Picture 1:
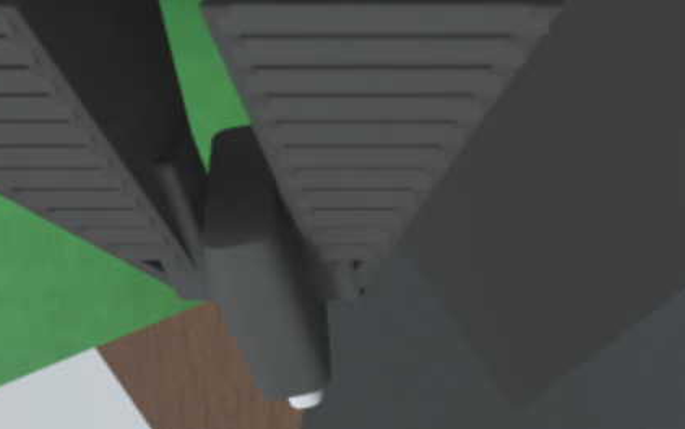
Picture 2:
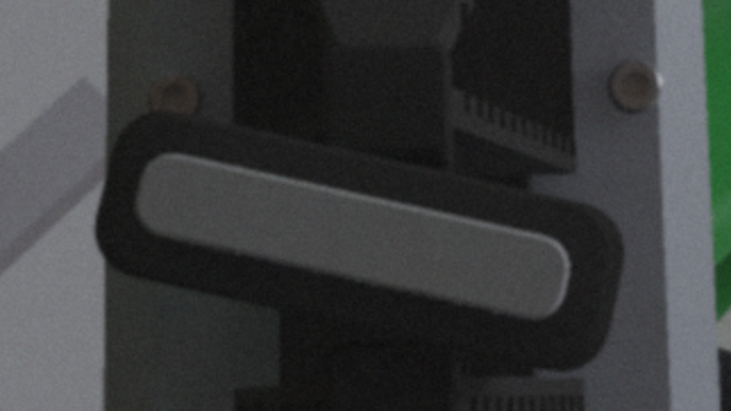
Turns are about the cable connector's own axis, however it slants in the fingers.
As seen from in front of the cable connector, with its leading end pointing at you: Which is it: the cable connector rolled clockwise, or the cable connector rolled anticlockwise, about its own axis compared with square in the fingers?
clockwise
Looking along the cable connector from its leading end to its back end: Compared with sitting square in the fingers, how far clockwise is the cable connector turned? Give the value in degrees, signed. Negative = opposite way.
14.1
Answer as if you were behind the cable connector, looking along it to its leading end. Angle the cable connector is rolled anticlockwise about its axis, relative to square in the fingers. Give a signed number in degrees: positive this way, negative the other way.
14.1
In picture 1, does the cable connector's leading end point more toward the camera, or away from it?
away
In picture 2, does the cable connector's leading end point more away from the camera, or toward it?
toward
